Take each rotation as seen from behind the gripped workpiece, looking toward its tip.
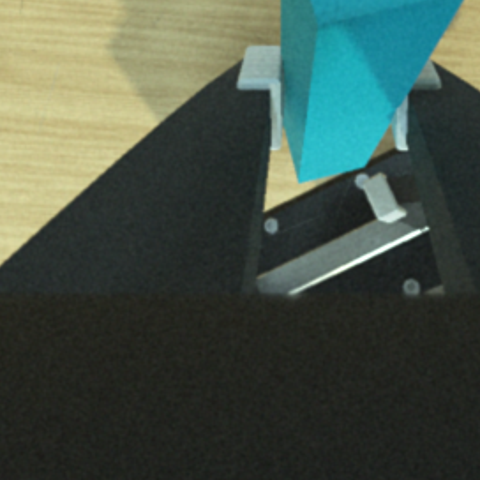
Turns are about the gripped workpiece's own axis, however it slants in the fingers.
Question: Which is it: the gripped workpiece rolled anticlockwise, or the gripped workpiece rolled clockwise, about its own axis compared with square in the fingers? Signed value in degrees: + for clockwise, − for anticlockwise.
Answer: -15
